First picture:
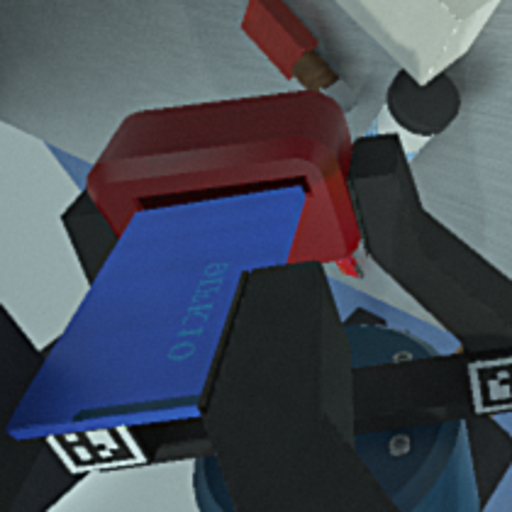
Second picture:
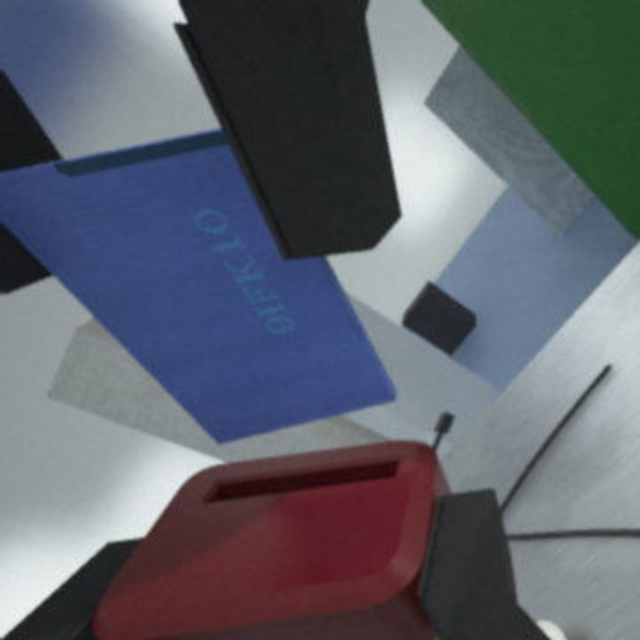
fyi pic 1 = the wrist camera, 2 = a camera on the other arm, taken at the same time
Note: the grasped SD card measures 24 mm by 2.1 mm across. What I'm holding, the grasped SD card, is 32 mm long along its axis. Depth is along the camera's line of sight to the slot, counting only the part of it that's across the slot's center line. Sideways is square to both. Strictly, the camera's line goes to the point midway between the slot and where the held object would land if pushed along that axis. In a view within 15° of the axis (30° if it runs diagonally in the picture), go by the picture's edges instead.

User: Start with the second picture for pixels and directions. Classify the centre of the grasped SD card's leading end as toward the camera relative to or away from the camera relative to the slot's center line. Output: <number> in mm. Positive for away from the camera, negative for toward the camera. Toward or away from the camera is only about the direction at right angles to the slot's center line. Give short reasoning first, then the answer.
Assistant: The second picture: leading end at (310, 418), slot at (304, 478)
The first picture: leading end at (221, 203), slot at (224, 197)
Let g be the gap along the axis, d the offset away from the second picture's camera, and s the offset to the right in the second picture
s ≈ 4.7 mm
In the second picture it looks 6.6 mm out along the axis: 0.8 g + 0.6 d - 0.02 s = 6.6
In the first picture it looks -0.1 mm across the axis (right is positive): -0.93 d + 0.37 s = -0.1
Solving: g = 6.9 mm, d = 2.0 mm
Answer: 2.0
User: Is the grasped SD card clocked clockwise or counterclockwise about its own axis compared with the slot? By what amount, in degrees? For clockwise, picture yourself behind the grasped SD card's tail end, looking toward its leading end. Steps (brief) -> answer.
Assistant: Across its leading end, its midline runs from (222, 440) to (397, 397)
Matched to the slot, that would run from (225, 435) to (396, 402)
So it's rolled about 5° counterclockwise
Answer: counterclockwise, 5°
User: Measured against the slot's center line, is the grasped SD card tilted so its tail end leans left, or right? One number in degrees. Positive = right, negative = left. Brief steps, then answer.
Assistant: Leading end at (310, 418)
30 mm back along its center line: (132, 175)
If it were straight, that would be at (156, 171)
The difference has a component of 23.8 px left
At about 13.21 px/mm, that's 23.8 / 13.21 = 1.8 mm
Its tail end leans asin(1.8 / 30) = 3° that way, so its leading end points right
Answer: -3
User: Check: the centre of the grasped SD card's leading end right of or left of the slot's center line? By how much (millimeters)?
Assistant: right, 4.7 mm
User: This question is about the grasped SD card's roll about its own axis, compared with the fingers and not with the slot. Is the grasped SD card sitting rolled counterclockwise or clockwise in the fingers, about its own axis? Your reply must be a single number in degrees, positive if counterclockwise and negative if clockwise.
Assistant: 5
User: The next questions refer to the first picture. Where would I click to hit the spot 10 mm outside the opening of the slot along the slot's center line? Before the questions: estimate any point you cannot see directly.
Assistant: (207, 243)
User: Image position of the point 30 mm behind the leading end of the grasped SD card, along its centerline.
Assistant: (130, 402)
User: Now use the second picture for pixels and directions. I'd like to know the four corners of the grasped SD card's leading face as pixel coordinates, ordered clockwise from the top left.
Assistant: (225, 435), (397, 392), (396, 401), (219, 445)
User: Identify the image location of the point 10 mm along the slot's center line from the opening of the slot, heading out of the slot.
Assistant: (265, 425)
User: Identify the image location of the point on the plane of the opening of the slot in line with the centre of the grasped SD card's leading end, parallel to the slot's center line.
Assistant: (332, 453)
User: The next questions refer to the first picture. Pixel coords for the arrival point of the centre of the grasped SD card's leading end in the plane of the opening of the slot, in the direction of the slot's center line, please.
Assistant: (231, 173)
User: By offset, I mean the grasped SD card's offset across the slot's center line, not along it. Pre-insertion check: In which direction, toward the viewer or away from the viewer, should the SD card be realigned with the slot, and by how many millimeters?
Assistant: Away from the viewer, 5.1 mm
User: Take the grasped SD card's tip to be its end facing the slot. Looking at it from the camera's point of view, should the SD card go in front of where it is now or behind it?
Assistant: behind
